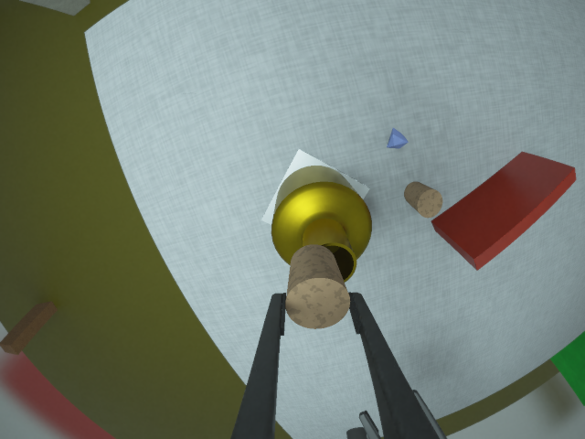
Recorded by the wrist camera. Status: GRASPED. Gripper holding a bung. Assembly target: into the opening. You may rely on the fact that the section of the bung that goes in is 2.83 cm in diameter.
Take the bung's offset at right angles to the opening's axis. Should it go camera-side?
No.
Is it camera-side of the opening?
Yes.
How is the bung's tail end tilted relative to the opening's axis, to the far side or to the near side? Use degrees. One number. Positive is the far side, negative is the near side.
-3
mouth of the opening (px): x=331, y=266
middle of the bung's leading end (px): x=313, y=265
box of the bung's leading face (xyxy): [290, 244, 335, 284]
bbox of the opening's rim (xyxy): [308, 245, 353, 284]
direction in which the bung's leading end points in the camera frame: [0.01, -0.32, 0.95]
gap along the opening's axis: 7.4 mm
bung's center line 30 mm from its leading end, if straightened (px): x=317, y=296
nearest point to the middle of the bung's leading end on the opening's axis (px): x=332, y=272
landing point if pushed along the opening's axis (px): x=312, y=258
